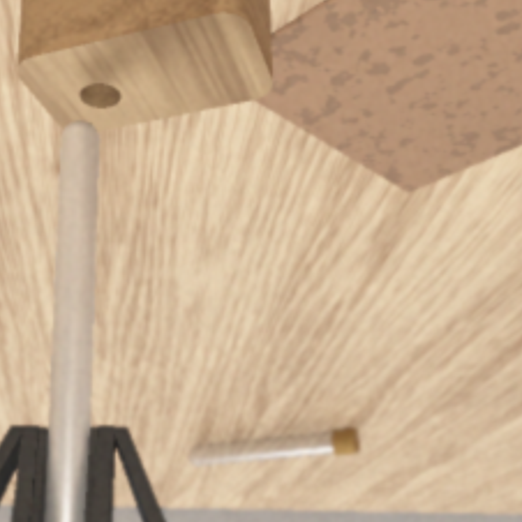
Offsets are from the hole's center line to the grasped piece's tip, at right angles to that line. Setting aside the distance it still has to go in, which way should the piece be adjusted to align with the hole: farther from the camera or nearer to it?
Farther
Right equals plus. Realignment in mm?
2.6 mm
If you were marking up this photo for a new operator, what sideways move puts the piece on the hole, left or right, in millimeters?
Right, 2.6 mm
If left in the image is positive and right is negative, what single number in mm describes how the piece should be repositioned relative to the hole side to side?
-2.6 mm
